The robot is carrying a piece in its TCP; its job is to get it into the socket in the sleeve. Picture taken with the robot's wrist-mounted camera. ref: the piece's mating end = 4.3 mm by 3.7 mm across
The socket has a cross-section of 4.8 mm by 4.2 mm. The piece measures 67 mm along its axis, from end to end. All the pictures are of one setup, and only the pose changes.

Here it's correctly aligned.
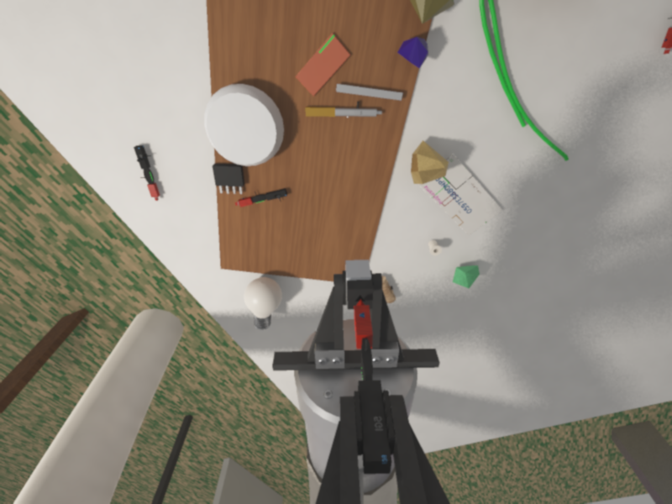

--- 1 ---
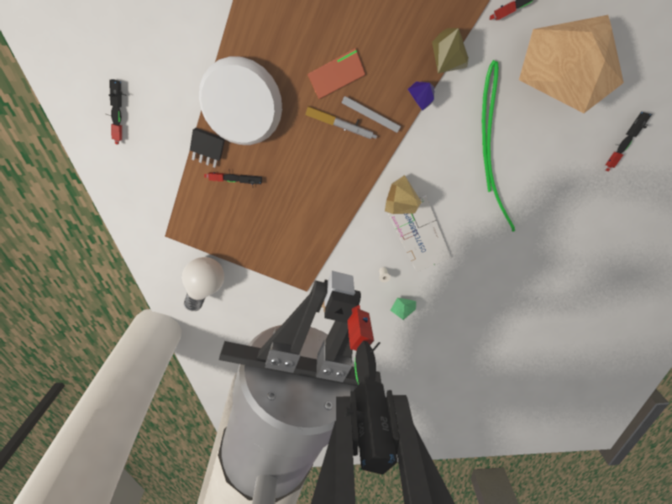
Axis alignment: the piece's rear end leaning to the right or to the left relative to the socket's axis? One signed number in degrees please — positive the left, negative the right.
-1.5
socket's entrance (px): (339, 311)
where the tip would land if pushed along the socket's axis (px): (356, 305)
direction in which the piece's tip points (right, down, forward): [-0.04, -0.51, 0.86]

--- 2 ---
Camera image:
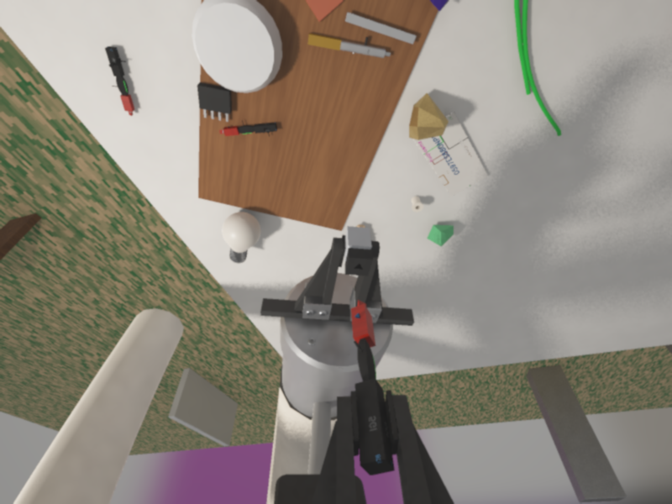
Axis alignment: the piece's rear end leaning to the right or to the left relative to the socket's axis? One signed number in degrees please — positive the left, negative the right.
-1.4
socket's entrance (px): (358, 267)
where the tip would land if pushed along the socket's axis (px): (358, 271)
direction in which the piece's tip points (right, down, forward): [-0.01, -0.57, 0.82]

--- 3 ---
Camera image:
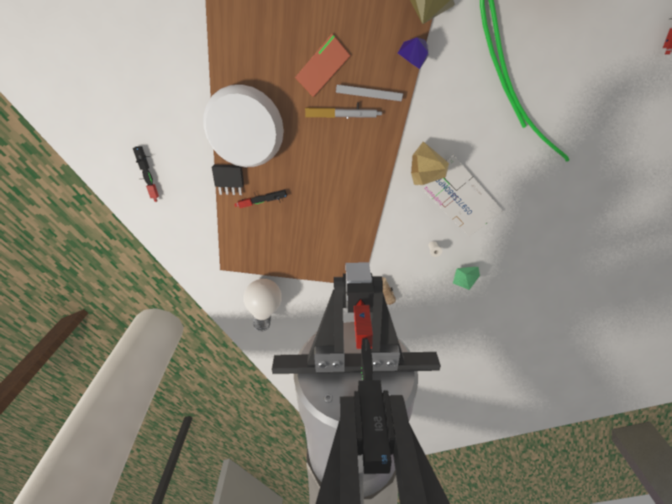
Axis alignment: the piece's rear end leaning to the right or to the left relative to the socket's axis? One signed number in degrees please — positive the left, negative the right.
+0.1
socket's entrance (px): (360, 302)
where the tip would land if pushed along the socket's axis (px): (360, 302)
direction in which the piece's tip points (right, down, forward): [-0.01, -0.57, 0.82]
